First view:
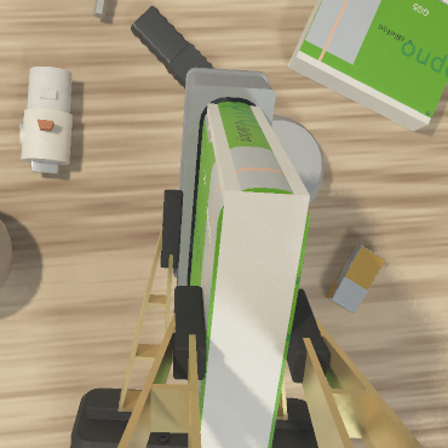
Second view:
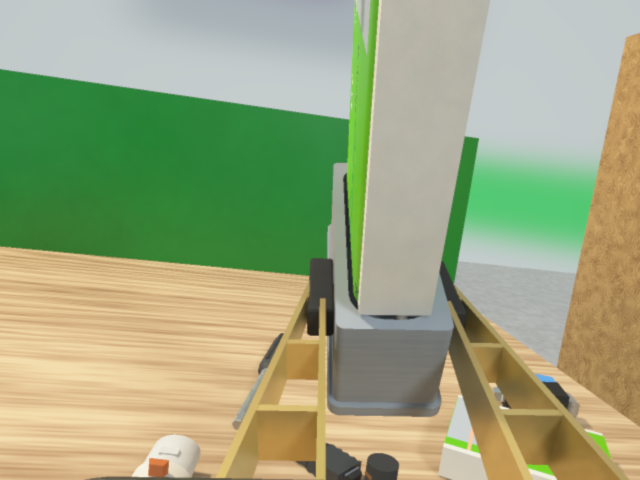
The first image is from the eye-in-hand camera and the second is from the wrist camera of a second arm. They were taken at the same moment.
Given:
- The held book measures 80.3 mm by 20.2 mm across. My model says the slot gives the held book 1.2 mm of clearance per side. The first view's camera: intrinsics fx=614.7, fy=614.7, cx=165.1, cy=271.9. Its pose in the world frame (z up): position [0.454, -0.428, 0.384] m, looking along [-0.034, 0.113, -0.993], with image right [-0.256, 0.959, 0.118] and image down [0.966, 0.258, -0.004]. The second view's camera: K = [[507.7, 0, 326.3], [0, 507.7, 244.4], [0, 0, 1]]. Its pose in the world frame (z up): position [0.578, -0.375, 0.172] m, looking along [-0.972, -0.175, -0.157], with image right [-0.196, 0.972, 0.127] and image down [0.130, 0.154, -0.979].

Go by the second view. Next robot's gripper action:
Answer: It's lined up and straight, so guide it straight in.

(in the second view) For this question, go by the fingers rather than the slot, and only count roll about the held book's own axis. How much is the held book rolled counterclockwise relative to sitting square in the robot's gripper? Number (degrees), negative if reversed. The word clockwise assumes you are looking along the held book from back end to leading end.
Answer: -2
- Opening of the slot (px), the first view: (222, 207)
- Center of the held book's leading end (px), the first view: (222, 209)
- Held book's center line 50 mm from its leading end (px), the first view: (232, 266)
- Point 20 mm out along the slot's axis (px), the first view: (226, 227)
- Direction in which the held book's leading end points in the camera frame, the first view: [0.02, -0.44, 0.90]
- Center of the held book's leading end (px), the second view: (381, 226)
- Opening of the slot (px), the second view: (380, 227)
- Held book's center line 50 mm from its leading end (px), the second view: (396, 65)
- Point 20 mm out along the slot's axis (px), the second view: (386, 171)
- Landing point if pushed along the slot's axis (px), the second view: (381, 228)
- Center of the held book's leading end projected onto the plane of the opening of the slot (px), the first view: (222, 208)
